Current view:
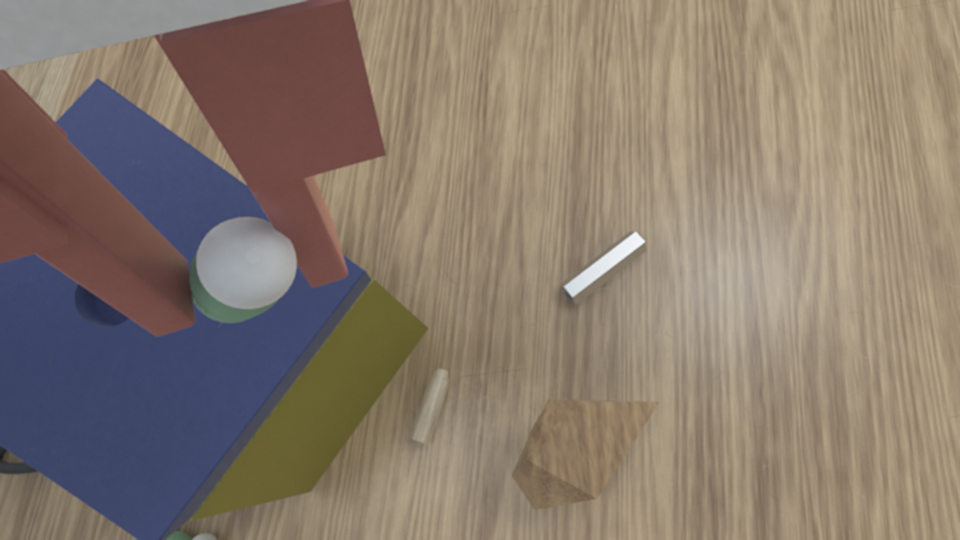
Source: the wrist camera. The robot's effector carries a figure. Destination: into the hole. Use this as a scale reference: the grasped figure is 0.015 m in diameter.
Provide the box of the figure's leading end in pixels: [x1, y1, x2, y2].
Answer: [192, 250, 268, 320]

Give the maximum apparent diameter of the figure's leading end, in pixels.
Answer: 77 px

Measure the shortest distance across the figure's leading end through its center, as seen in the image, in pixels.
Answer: 69 px

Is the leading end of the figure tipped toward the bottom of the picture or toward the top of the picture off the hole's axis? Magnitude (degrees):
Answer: Down, 4°

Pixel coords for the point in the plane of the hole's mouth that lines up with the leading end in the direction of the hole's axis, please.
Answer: [295, 303]

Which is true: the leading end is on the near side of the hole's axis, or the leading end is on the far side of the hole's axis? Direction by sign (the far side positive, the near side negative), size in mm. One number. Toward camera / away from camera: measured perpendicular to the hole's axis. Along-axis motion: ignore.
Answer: -53.9

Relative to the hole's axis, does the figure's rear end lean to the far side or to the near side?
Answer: Near side

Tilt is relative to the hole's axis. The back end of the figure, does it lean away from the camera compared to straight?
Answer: No

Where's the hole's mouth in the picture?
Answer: [108, 296]

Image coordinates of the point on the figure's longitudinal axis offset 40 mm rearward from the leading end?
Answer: [253, 256]

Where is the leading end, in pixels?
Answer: [231, 285]
